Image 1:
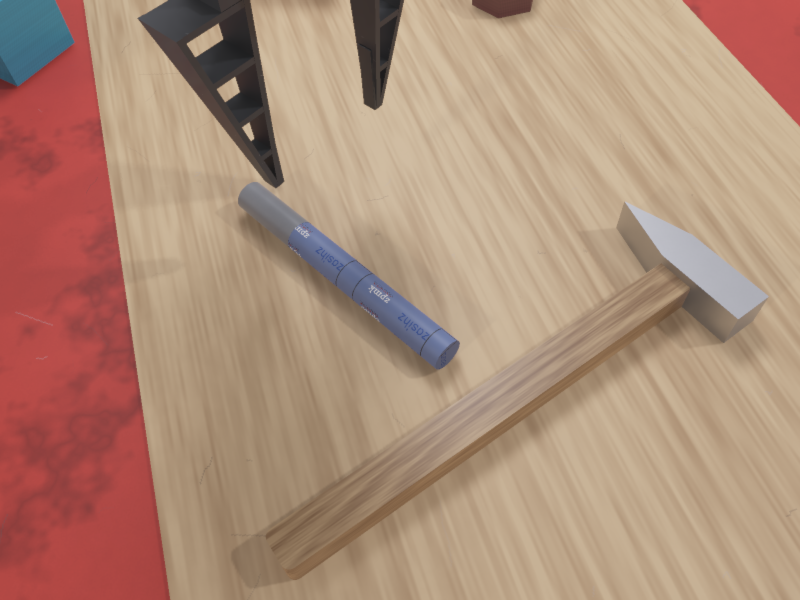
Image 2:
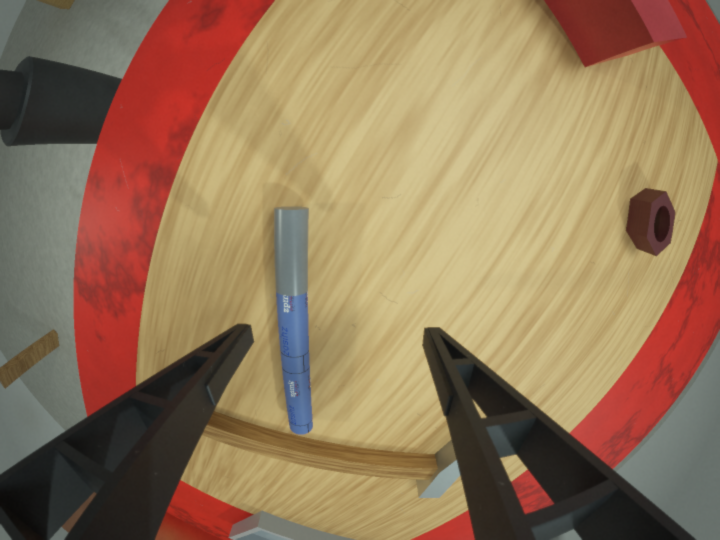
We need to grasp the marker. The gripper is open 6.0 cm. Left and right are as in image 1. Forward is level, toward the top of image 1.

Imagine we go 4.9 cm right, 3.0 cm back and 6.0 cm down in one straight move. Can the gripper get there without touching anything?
No.
